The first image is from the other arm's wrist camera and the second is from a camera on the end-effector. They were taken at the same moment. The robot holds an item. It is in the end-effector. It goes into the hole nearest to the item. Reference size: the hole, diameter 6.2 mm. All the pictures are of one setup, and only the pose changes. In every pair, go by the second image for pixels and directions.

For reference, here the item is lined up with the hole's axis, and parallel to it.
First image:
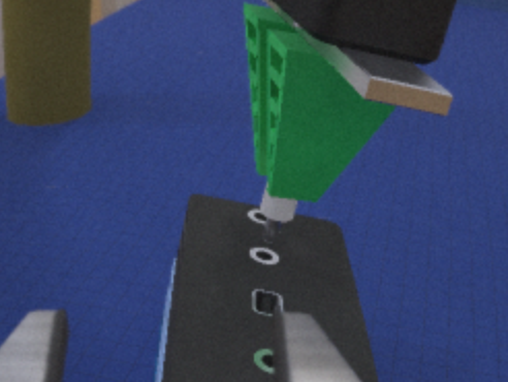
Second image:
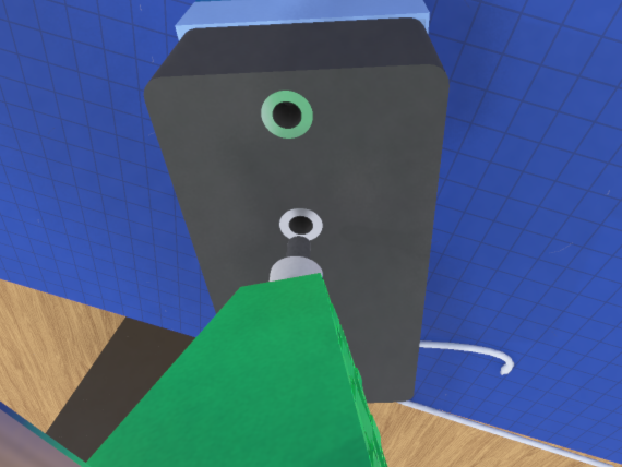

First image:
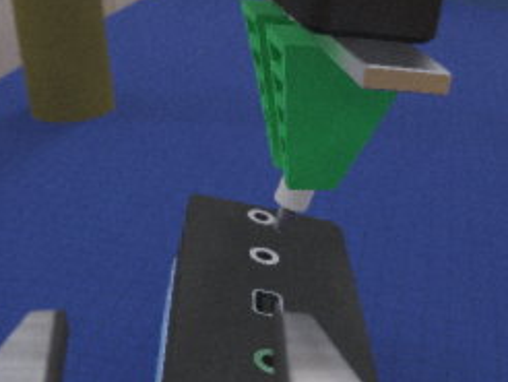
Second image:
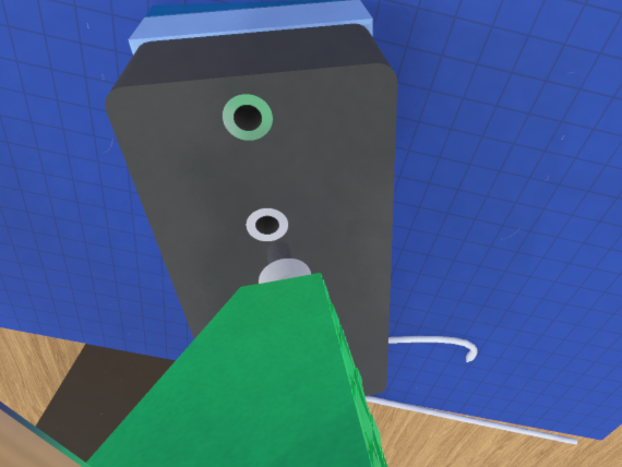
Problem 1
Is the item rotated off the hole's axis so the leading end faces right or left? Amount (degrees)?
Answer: 6.9° left
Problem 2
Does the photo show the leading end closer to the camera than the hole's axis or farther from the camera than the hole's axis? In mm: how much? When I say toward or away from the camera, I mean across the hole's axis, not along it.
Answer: 1 mm closer
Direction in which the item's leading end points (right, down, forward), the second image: [-0.25, -0.59, 0.77]
